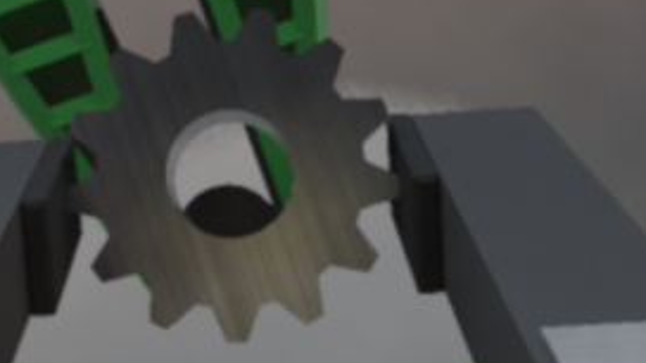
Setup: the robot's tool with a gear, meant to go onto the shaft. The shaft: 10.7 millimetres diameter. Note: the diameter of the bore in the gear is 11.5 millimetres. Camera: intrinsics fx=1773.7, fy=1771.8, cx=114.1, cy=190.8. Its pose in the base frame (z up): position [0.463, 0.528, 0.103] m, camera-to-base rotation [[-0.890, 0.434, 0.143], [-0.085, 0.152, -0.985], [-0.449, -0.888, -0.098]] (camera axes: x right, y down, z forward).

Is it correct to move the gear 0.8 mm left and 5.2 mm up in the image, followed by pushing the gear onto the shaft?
No. That move goes the wrong way. Move the gear 0.8 mm left and 5.2 mm down in the image. Then slide it straight on.

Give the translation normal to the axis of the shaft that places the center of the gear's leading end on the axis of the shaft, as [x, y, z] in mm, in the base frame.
[2.9, 1.1, -4.3]

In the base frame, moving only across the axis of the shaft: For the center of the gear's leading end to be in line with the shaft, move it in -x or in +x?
+x

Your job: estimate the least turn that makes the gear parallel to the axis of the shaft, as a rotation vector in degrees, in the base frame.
[2, 0, 0]

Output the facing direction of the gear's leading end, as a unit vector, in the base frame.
[0.08, -0.98, -0.17]
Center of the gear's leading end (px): (233, 181)
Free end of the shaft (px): (228, 236)
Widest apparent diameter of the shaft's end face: 106 px
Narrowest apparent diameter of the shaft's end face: 105 px
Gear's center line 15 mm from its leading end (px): (230, 174)
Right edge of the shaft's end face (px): (281, 236)
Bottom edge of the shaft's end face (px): (228, 289)
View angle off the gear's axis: 2.5 degrees

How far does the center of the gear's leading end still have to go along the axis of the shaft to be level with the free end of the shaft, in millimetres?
Can't tell exactly when looking along the axis: about 0 to 12 mm. A look from the side would help.
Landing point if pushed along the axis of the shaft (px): (235, 185)
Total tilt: 2.2 degrees
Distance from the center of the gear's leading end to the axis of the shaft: 5.3 mm
